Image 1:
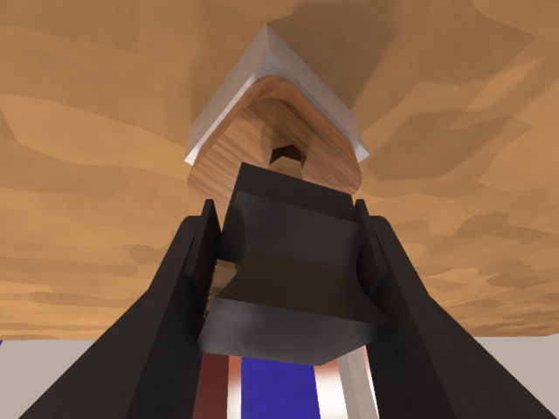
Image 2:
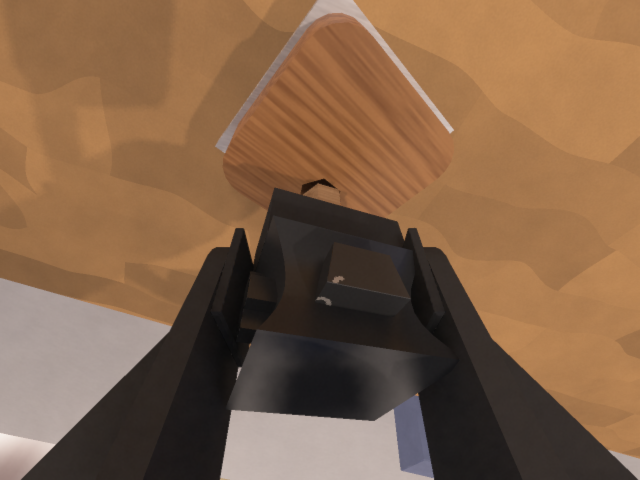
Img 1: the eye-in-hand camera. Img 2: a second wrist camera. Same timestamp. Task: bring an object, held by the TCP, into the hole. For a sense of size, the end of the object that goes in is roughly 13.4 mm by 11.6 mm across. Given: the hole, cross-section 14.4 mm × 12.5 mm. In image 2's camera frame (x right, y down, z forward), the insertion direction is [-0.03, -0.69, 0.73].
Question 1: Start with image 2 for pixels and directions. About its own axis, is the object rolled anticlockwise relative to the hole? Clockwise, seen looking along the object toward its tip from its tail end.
yes

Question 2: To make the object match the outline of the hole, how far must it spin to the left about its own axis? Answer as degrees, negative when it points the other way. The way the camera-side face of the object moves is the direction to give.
-23

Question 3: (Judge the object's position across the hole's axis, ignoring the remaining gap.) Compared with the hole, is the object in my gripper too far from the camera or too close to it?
It's too close to the camera.

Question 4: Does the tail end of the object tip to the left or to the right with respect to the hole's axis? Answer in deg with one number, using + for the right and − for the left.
0
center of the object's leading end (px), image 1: [285, 170]
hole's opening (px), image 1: [287, 161]
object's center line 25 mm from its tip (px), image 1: [284, 225]
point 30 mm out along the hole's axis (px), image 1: [286, 225]
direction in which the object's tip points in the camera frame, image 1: [0.03, -0.73, 0.68]
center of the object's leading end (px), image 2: [321, 200]
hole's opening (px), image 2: [319, 197]
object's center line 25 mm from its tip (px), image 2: [324, 258]
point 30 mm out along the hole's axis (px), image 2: [322, 266]
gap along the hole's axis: 3.9 mm
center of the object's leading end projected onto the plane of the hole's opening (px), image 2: [321, 193]
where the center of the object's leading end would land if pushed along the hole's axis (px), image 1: [285, 164]
